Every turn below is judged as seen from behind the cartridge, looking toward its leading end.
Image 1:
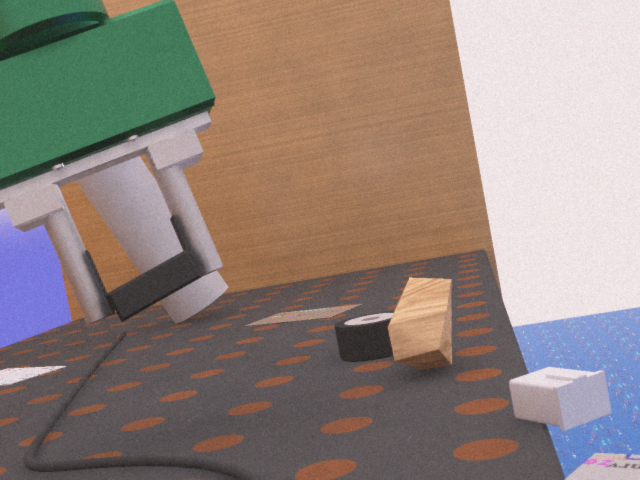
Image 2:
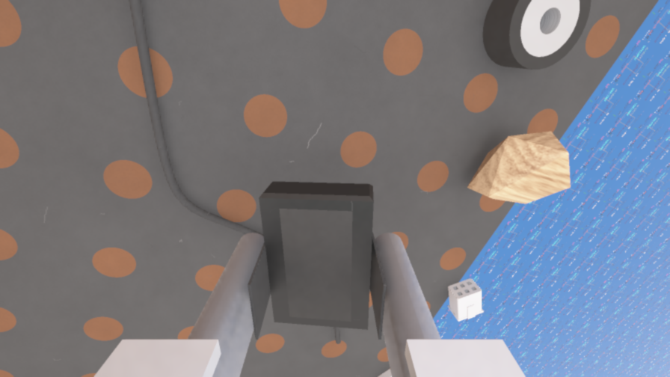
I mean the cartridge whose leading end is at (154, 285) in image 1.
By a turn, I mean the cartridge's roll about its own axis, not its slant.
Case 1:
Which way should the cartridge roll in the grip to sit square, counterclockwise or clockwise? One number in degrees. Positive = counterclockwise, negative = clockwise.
6
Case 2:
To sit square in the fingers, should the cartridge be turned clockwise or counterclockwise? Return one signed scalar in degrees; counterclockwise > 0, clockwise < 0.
6
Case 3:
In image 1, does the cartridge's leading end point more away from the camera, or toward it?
toward
